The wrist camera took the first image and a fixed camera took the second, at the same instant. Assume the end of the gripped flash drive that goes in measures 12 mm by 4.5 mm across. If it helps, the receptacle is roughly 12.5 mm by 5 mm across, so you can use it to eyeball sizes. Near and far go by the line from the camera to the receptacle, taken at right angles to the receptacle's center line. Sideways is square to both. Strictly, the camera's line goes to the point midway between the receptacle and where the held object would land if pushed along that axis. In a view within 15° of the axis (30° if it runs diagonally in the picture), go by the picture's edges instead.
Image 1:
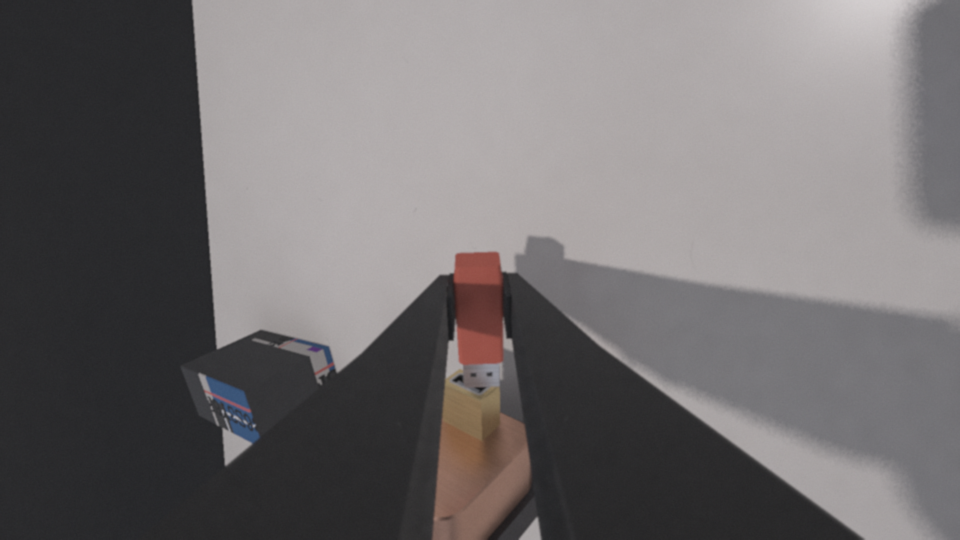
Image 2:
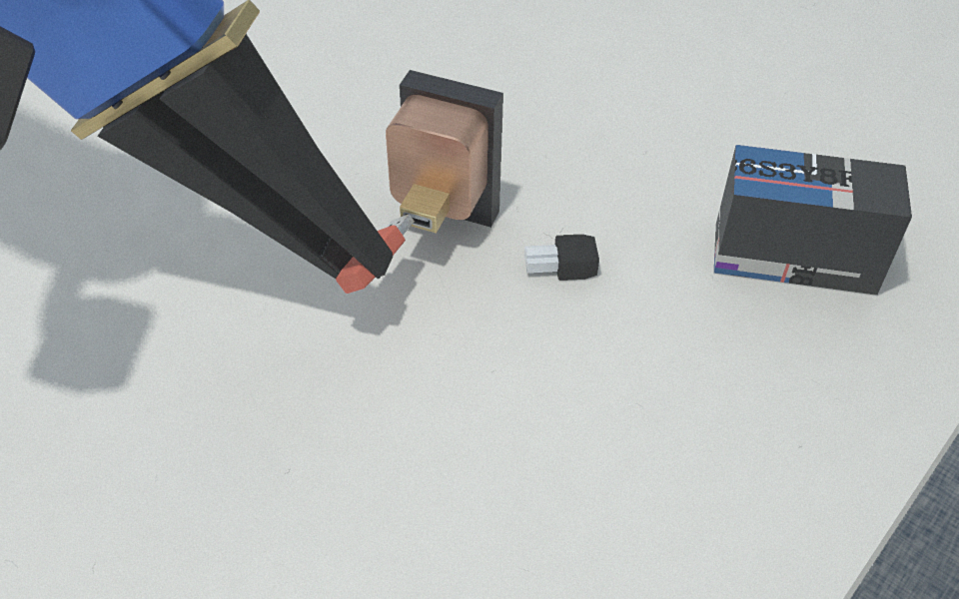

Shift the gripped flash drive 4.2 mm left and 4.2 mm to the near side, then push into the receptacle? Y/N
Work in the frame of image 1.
No. That move goes the wrong way. Tilt the gripped flash drive's tail end 7° to the far side, pivoting on its leading end. Roll it 39° clockwise, as seen from its tail end. Shift the gripped flash drive 4.2 mm left and 4.2 mm to the far side. Then push it straight in.
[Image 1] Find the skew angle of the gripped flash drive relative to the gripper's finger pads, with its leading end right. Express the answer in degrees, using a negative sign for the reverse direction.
0
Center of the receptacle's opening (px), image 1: [469, 383]
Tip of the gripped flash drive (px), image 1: [481, 382]
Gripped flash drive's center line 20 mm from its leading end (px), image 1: [480, 335]
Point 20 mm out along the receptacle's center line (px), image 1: [467, 333]
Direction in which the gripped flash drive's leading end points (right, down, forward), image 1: [0.03, 0.86, 0.51]
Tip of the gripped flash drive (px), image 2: [403, 220]
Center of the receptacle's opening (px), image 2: [417, 220]
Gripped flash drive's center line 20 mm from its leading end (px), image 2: [381, 245]
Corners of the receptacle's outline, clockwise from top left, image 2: [404, 213], [430, 220], [430, 227], [405, 220]
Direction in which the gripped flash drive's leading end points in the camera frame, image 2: [0.43, -0.61, 0.67]
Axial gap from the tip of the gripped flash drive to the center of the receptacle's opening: 3.1 mm
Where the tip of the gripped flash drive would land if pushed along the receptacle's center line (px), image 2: [405, 216]
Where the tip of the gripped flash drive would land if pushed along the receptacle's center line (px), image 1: [482, 390]
